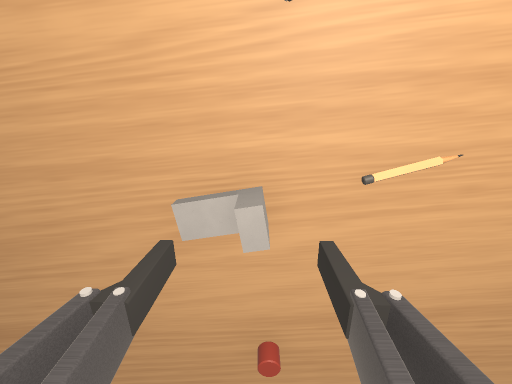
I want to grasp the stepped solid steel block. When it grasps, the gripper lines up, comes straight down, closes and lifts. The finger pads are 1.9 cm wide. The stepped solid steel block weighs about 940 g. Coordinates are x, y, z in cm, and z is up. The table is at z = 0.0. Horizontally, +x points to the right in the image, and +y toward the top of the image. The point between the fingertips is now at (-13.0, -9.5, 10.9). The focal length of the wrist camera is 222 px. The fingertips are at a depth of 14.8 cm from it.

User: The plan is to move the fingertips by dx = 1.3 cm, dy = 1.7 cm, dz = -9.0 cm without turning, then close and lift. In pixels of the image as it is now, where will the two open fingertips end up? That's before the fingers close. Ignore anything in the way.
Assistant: (217, 189) and (311, 189)

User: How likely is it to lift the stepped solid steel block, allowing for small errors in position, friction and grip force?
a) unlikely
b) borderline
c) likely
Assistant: c

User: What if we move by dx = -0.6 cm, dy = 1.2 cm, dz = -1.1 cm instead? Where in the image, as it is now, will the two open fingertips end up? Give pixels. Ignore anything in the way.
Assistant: (170, 228) and (307, 229)

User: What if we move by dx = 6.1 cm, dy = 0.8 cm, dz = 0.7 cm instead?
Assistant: (265, 249) and (420, 250)
